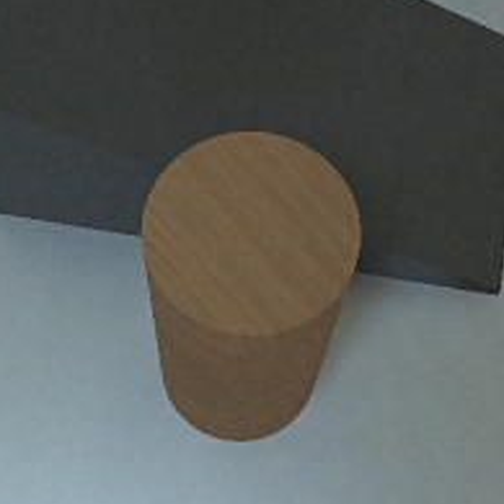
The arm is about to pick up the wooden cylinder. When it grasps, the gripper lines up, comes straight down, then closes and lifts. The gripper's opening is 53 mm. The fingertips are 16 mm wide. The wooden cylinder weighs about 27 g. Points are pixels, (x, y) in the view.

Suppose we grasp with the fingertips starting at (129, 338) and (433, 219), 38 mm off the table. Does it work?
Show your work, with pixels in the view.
Way in: clear.
The fingers overlap it by 27 mm from their tips.
Width at the pads: 29 mm
Once gripped, the pads press on it head-on.
Weight: about 27 g
Center of mass: (244, 309), 1 mm horizontally from the middle of where it's gripped
The pads can hold that.
Answer: Yes.
